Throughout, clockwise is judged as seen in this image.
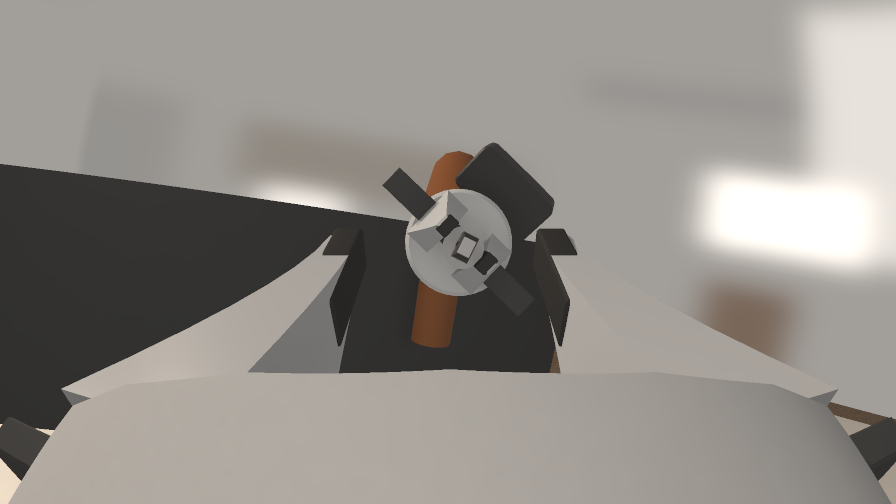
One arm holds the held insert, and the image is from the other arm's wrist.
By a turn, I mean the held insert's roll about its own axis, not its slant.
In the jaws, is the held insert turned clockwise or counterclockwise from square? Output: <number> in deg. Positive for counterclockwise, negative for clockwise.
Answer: 17.5
